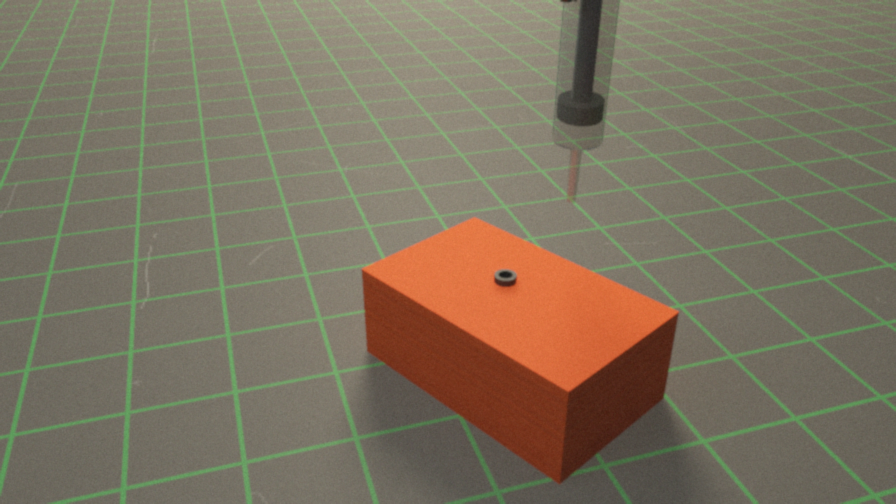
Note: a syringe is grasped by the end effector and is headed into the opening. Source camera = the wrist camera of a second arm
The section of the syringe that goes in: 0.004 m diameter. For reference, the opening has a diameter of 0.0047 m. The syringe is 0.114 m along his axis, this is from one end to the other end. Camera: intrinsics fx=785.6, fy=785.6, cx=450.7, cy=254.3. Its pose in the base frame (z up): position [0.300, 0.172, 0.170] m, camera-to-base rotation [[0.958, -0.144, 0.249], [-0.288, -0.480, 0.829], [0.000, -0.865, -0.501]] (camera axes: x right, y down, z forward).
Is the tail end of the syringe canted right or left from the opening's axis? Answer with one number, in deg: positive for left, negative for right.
-1

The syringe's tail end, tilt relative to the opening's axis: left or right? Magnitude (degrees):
1° right
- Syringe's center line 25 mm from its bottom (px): (577, 133)

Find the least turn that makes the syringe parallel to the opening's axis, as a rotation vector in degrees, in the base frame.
[-4, 1, 0]

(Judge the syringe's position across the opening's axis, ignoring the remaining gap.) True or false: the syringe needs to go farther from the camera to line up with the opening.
False

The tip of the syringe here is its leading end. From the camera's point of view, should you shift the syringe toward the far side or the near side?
The near side
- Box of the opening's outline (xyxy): [498, 270, 512, 278]
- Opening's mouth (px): (505, 274)
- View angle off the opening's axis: 59°
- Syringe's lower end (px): (570, 200)

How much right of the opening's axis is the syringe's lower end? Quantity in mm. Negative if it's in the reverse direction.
20.0

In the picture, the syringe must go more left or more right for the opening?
More left
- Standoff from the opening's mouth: 15.3 mm

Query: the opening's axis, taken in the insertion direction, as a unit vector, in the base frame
[0.00, 0.00, -1.00]
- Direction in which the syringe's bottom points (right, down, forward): [0.00, 0.83, 0.56]

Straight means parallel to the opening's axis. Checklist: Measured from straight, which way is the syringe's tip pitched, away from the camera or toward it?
The tip is pitched 4° away from the camera.

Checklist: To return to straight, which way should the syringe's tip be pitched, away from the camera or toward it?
The tip should be pitched 4° toward the camera.

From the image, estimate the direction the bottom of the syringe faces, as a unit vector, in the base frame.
[0.02, 0.07, -1.00]

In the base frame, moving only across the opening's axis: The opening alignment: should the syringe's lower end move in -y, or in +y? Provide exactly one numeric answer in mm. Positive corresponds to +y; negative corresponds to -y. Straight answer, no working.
-15.9
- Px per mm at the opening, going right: 3.1
